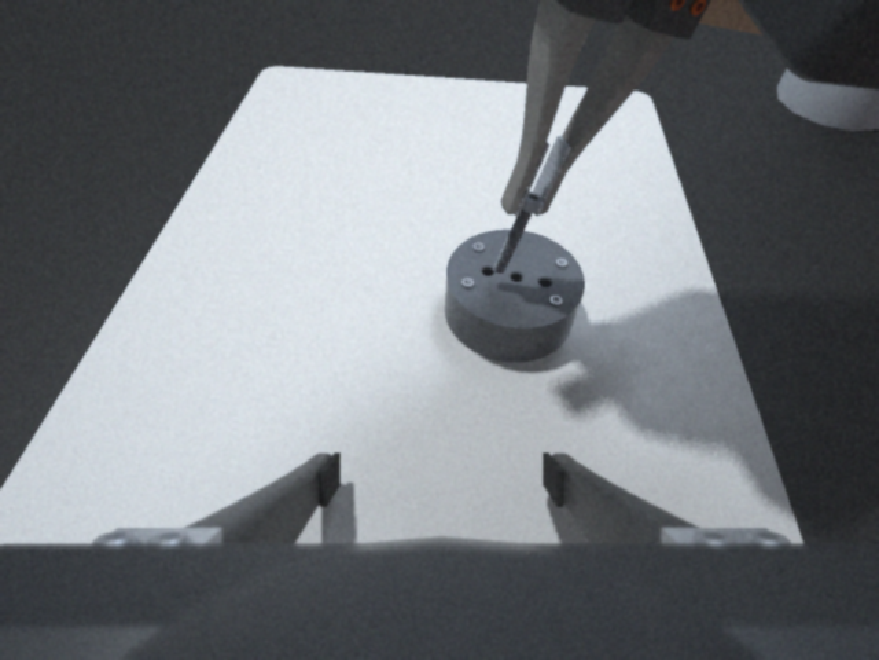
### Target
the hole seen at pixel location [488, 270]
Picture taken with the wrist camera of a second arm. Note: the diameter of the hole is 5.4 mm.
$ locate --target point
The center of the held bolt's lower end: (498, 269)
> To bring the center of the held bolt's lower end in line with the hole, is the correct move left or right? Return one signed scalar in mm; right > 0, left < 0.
-4.2
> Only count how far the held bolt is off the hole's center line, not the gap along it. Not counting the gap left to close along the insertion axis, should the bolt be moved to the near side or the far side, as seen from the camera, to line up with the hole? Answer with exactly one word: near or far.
far
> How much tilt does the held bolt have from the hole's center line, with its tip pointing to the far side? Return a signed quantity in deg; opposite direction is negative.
-7
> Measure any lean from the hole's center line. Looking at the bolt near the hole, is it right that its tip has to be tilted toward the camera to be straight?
No
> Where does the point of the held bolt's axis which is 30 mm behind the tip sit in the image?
(528, 207)
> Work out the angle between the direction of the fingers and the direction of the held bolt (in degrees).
1 deg
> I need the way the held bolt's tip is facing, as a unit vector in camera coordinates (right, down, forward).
[-0.28, 0.67, 0.69]
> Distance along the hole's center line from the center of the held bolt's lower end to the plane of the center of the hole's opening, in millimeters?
7.6 mm
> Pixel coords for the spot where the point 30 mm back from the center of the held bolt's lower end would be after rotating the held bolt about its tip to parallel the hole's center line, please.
(508, 208)
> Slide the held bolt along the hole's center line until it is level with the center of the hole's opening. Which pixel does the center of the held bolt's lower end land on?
(496, 283)
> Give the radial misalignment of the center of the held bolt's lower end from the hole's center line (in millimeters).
7.8 mm
